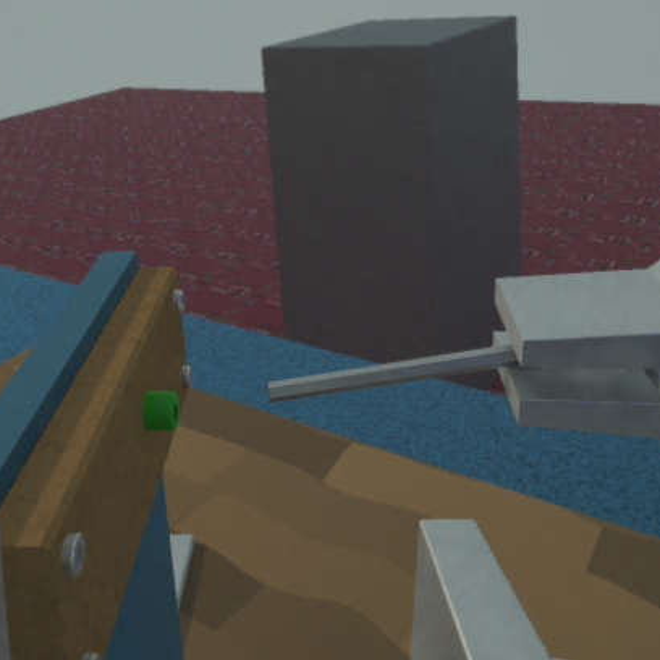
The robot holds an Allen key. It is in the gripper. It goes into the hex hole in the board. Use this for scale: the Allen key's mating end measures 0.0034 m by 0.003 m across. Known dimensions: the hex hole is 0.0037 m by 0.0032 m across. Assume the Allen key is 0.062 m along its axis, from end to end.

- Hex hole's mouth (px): (176, 411)
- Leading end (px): (269, 392)
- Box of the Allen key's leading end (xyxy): [267, 382, 271, 402]
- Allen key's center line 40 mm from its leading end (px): (505, 355)
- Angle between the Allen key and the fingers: 11°
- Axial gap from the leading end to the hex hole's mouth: 15.5 mm
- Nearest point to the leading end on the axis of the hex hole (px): (266, 410)
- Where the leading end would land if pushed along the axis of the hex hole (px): (182, 392)
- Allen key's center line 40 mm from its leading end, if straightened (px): (509, 391)
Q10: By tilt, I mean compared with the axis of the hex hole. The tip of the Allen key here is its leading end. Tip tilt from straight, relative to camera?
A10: 4° away from the camera.
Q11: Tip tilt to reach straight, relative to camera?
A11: 4° toward the camera.
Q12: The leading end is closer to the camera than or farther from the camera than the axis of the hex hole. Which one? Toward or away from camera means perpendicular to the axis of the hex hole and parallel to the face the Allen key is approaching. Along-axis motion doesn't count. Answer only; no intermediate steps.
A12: Farther
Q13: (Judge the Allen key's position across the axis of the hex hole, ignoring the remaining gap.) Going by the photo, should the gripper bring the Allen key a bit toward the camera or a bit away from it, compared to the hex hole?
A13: A bit toward the camera, 5.8 mm.
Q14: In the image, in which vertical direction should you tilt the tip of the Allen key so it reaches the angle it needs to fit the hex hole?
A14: Up
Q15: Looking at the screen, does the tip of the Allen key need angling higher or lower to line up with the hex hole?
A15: Higher
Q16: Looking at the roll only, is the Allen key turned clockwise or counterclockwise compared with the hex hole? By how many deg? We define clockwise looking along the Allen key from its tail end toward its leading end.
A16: Can't tell exactly from this view: probably between 12° clockwise and 25° counterclockwise. I'd look again from closer, or from another side.
